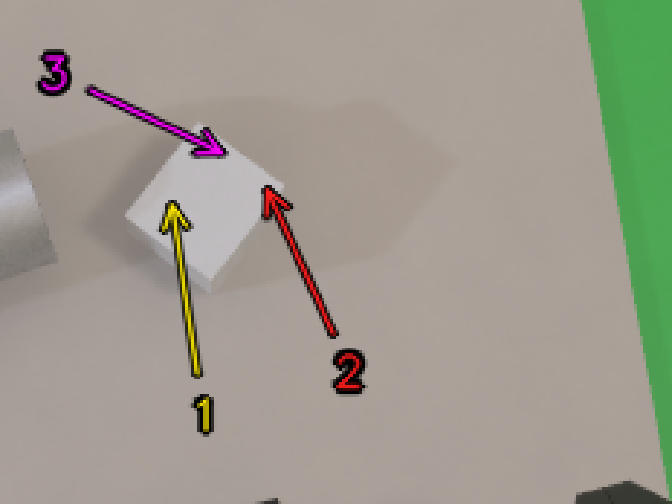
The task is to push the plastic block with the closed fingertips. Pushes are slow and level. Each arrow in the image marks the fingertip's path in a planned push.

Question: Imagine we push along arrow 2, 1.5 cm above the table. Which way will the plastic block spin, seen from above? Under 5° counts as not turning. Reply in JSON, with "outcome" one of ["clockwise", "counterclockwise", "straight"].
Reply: {"outcome": "counterclockwise"}
